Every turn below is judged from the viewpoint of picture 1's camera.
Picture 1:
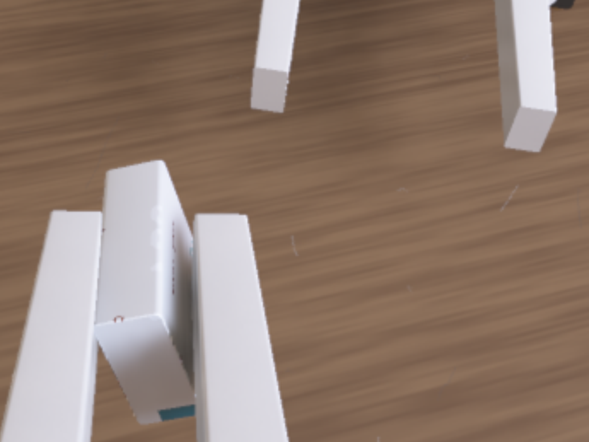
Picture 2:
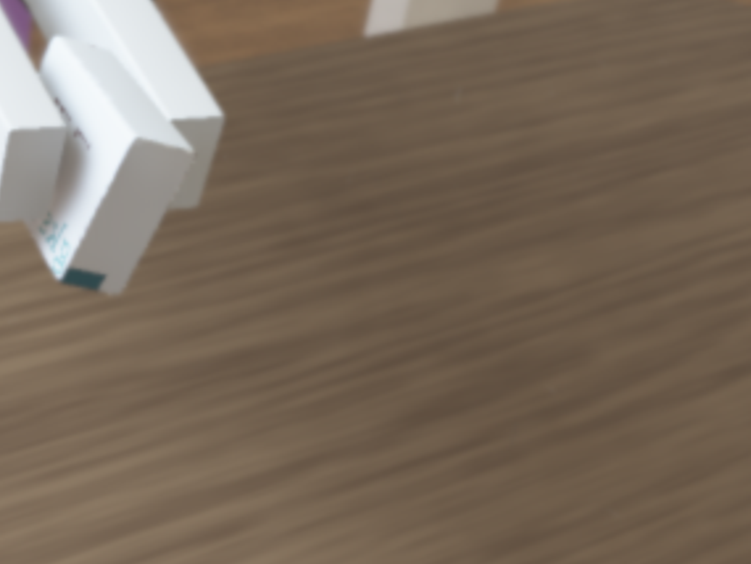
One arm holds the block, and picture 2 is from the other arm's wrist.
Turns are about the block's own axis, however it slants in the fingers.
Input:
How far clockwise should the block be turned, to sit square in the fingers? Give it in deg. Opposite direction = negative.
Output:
17

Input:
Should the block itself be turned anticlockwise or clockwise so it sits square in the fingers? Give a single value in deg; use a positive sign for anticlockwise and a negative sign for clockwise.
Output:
-17
